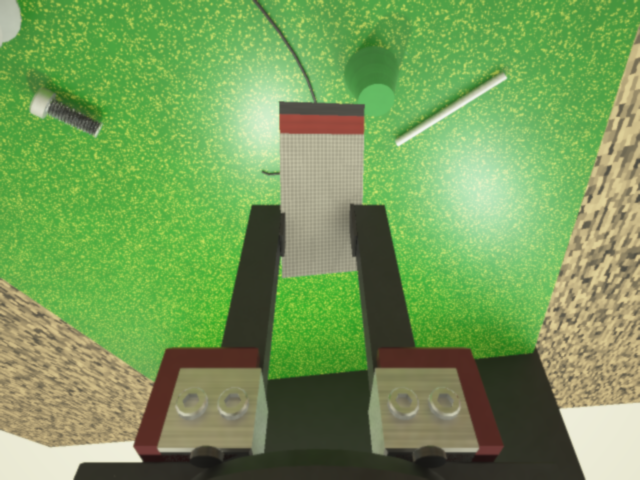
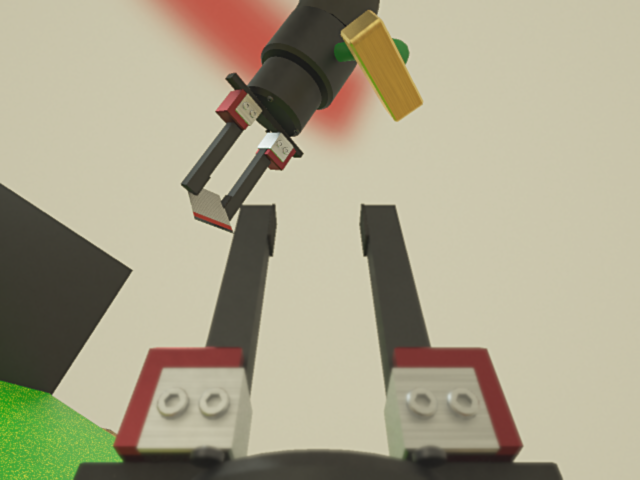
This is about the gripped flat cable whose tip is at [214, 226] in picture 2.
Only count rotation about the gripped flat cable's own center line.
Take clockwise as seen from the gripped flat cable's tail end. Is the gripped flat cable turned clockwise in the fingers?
yes
